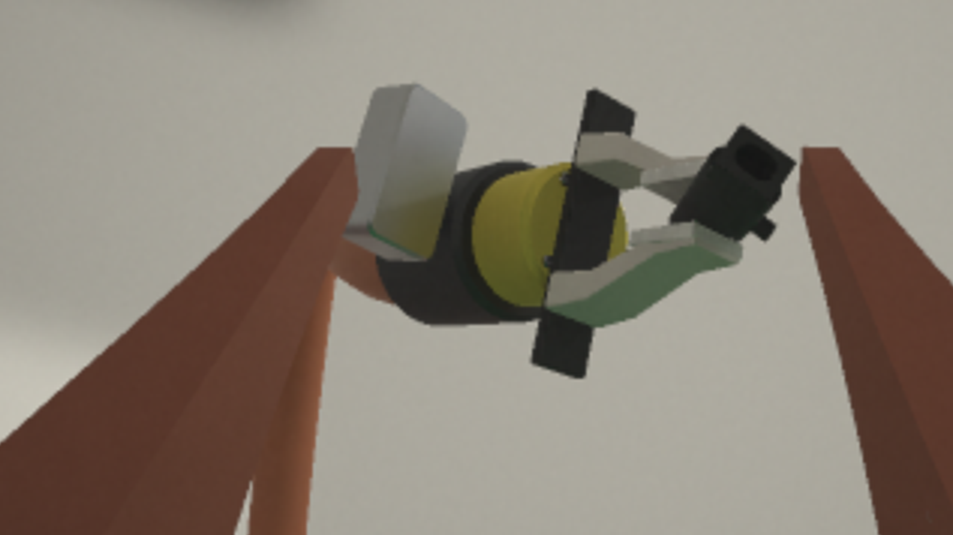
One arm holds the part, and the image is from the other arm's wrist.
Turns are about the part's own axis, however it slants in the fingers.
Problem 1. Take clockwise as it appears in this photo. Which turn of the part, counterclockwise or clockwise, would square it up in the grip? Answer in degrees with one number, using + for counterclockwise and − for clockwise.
+24
